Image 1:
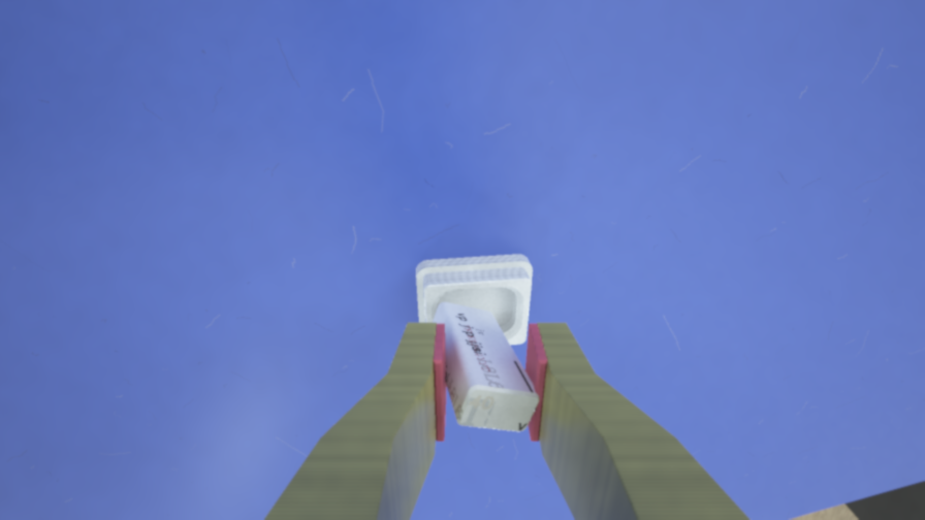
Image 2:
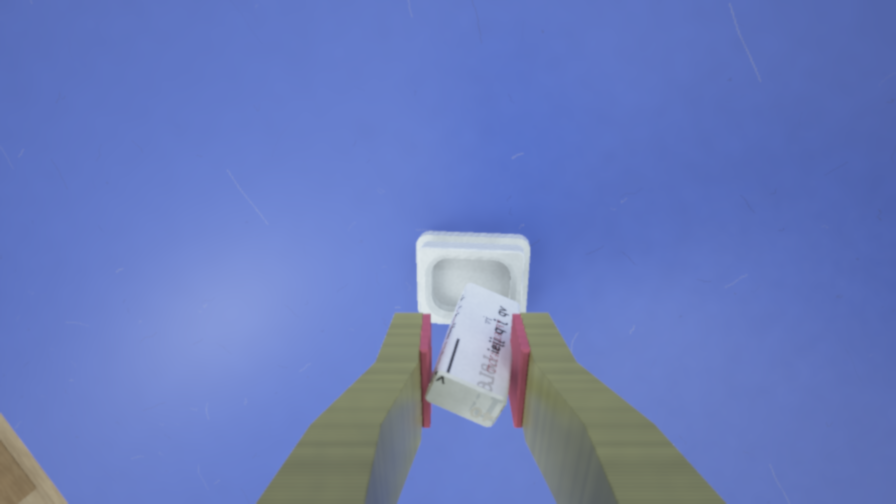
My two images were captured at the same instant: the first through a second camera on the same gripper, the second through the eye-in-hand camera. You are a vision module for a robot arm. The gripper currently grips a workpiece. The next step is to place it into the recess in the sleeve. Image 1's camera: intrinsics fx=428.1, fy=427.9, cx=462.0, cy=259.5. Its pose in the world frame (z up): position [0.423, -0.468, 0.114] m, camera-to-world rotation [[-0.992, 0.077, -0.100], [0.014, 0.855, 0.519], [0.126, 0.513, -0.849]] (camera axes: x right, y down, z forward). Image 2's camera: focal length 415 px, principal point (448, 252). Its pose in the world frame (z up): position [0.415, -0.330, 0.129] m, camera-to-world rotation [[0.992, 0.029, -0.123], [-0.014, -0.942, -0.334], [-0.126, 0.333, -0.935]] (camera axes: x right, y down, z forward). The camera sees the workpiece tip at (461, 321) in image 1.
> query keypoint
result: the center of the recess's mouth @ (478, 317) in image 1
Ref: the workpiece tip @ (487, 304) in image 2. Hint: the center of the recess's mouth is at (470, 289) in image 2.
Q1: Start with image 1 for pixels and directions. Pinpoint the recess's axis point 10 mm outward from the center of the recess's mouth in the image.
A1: (483, 338)

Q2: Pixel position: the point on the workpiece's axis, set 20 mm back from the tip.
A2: (478, 361)

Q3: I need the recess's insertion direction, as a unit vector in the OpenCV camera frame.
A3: [-0.13, -0.51, 0.85]

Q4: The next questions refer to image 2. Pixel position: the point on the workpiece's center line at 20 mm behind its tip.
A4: (477, 348)

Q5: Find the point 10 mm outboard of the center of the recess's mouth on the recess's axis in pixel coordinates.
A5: (467, 303)

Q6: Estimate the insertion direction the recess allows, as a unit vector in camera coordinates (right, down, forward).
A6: [0.13, -0.33, 0.93]

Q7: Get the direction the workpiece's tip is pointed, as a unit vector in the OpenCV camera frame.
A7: [0.22, -0.46, 0.86]

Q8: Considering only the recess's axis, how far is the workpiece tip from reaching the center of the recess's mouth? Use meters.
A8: 0.005 m

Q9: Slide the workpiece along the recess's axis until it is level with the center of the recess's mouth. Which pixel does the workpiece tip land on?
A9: (488, 298)

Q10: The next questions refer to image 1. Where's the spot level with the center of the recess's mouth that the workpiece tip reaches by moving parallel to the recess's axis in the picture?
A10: (459, 311)

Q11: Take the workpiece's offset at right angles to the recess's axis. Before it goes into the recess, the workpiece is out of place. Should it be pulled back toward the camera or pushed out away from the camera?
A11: Pushed out

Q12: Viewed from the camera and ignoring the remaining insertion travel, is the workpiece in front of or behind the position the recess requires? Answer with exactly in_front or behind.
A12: in_front

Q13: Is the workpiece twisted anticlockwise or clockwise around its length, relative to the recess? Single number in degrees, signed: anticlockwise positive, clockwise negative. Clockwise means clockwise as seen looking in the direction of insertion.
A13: -21

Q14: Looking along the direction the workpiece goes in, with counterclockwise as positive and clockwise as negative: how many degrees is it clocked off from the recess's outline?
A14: -21°

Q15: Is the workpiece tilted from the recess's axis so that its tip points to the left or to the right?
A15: Left

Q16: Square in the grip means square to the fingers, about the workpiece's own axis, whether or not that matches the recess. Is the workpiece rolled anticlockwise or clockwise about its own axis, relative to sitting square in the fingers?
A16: Clockwise

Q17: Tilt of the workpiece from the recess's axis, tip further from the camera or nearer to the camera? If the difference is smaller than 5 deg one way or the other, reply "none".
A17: Further

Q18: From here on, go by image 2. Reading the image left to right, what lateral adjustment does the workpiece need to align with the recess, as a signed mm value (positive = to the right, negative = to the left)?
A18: -6 mm

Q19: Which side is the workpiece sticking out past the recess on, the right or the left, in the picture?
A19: right

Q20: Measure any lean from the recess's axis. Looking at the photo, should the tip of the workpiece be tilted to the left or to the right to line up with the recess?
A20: To the left.

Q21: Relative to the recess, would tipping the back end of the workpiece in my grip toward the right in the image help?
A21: Yes
